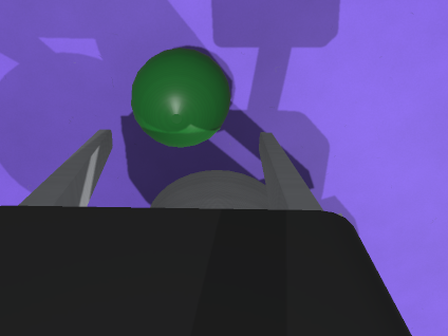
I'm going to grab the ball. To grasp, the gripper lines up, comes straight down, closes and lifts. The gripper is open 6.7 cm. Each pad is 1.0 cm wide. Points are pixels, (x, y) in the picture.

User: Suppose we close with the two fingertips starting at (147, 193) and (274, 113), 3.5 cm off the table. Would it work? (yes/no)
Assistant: no
